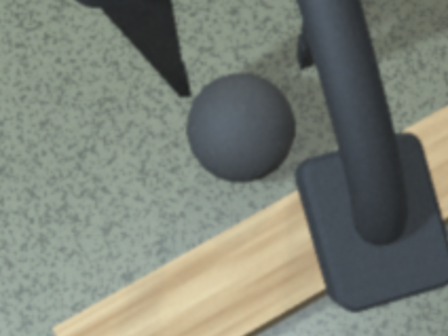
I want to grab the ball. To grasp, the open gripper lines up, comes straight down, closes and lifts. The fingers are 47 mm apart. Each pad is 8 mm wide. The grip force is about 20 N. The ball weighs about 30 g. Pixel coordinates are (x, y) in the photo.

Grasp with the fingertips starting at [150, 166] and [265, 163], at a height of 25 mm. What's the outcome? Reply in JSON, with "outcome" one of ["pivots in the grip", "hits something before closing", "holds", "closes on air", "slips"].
{"outcome": "hits something before closing"}
